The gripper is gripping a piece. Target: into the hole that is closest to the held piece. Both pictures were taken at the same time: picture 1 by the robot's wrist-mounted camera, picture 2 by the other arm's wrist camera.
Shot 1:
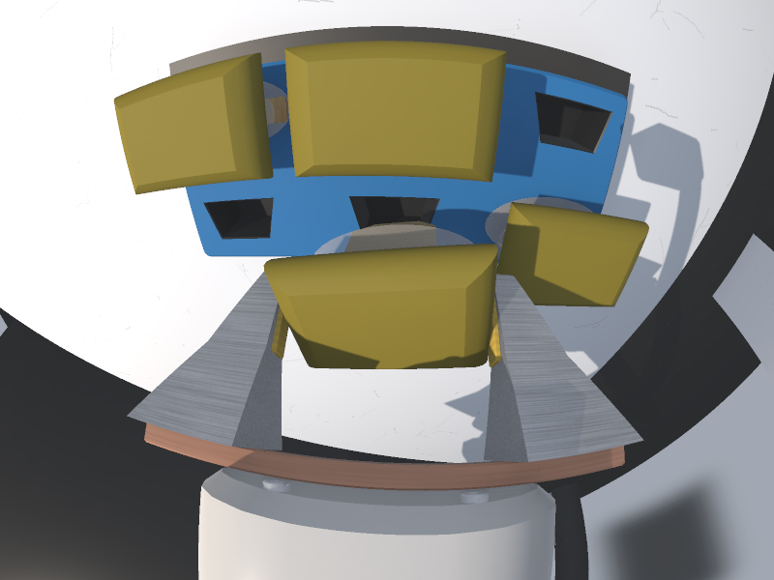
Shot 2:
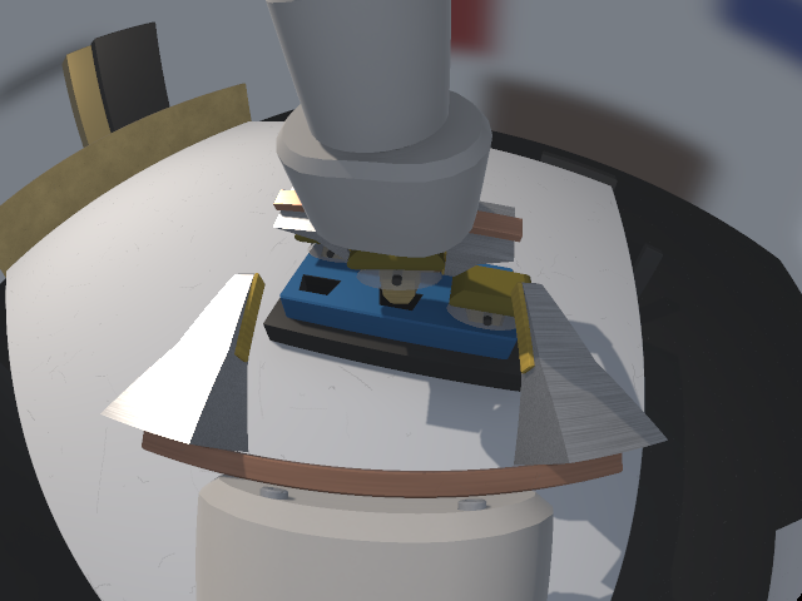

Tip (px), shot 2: [400, 299]
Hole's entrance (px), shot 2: [398, 299]
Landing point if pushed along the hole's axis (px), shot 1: [398, 227]
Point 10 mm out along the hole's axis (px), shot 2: [398, 288]
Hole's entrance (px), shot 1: [394, 218]
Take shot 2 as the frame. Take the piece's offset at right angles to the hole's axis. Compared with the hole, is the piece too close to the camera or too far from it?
Too close
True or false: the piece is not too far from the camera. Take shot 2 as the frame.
True
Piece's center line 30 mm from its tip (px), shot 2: [398, 265]
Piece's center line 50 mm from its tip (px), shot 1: [382, 329]
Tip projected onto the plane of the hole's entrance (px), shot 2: [399, 303]
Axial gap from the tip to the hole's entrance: 3.7 mm
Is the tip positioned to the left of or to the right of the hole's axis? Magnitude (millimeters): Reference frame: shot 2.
Right, 1.1 mm
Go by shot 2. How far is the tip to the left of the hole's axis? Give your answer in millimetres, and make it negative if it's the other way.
-1.1
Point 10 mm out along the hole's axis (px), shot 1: [393, 231]
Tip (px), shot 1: [398, 232]
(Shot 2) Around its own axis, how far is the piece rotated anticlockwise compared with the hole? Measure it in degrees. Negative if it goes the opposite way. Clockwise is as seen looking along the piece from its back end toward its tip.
8.8
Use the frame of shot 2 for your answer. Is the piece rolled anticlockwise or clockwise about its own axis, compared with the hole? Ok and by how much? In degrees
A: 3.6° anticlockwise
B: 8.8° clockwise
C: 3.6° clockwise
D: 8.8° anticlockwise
D
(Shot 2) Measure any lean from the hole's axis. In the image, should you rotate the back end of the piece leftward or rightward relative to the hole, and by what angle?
Rightward, 3.6°
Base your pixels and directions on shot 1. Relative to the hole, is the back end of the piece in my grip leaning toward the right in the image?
No
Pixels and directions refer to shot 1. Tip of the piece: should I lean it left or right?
Left.
